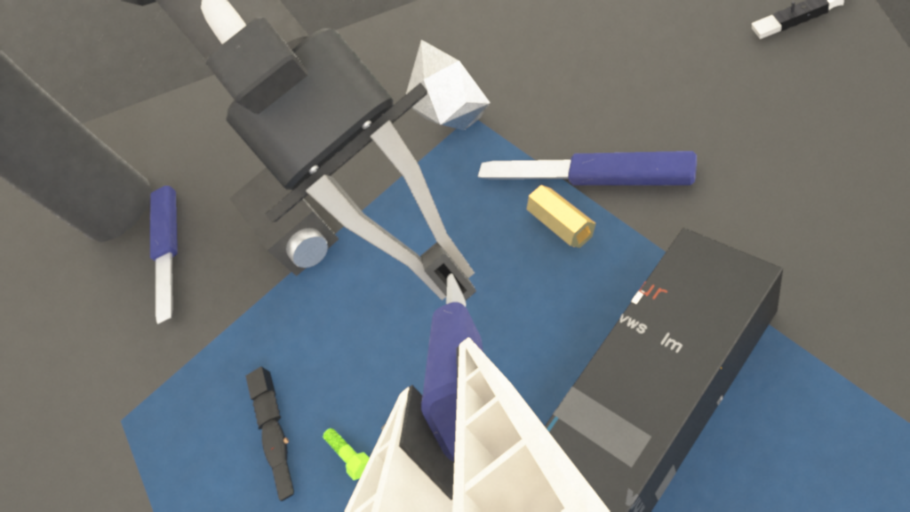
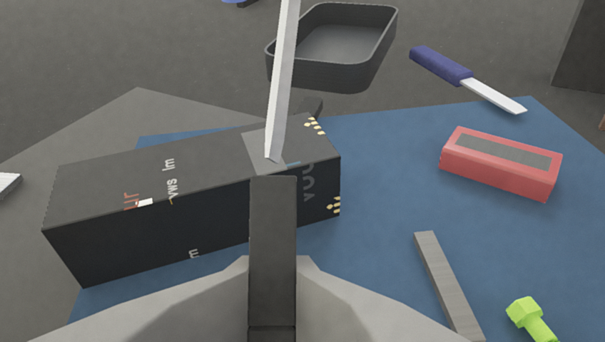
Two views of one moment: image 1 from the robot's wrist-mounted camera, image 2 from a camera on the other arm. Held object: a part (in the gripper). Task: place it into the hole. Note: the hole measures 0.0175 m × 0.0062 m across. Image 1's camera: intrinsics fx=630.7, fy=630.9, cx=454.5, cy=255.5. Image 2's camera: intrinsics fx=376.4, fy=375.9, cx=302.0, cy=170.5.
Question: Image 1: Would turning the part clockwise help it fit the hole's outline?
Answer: No.
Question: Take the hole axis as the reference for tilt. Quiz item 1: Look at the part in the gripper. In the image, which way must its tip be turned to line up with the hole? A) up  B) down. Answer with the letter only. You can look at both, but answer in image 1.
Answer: B
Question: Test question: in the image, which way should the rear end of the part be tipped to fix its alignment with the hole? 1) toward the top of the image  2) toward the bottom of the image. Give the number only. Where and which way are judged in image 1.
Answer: 1
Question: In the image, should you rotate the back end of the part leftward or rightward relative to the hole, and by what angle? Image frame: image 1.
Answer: Rightward, 5°
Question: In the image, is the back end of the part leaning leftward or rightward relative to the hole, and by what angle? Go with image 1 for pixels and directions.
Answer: Leftward, 5°
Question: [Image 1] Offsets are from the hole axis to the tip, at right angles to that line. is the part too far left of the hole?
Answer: no
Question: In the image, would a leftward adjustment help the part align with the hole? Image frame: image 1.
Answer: Yes
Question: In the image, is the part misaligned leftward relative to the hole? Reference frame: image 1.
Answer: No
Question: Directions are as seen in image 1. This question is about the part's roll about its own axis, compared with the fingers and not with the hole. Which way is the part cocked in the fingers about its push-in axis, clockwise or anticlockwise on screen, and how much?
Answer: clockwise, 15°
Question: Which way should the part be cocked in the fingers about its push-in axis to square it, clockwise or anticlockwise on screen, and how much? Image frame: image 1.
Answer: anticlockwise, 15°
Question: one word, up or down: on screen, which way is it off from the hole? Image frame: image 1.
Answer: down
